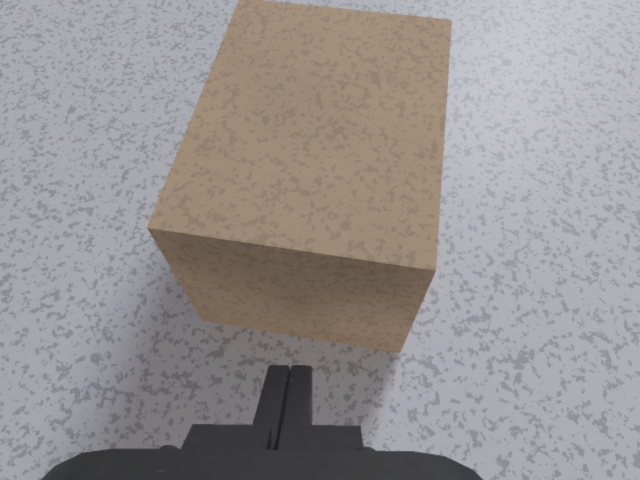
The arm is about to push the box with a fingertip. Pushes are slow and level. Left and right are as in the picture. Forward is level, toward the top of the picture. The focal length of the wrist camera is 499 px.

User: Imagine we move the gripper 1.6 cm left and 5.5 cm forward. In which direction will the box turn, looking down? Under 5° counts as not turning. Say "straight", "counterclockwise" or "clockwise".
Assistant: clockwise

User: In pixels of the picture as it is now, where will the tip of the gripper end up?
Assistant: [248, 230]

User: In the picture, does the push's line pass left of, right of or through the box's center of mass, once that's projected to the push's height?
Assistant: Left of it
